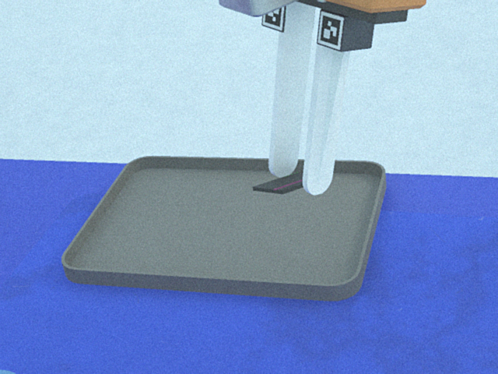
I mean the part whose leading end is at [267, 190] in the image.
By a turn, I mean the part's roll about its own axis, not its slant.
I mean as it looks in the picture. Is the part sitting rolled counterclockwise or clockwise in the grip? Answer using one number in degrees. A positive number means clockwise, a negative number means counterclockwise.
-16
